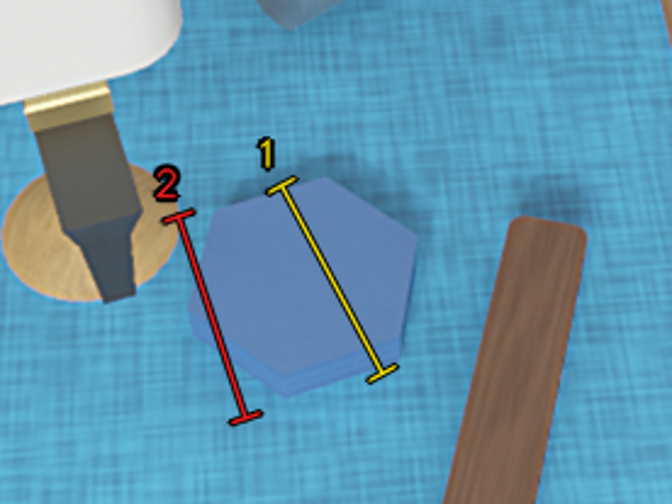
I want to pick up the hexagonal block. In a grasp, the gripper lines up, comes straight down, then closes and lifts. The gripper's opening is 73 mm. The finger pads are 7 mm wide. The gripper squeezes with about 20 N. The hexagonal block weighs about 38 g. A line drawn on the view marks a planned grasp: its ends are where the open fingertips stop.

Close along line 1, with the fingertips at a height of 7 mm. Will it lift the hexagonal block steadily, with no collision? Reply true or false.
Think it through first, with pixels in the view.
Open fingertips: (281, 185) and (382, 373)
Way in: clear.
The fingers overlap it by 6 mm from their tips.
Width at the pads: 60 mm
Once gripped, the pads press on it head-on.
Weight: about 38 g
Center of mass: (305, 285), 8 mm horizontally from the middle of where it's gripped
The pads can hold that.
Answer: true
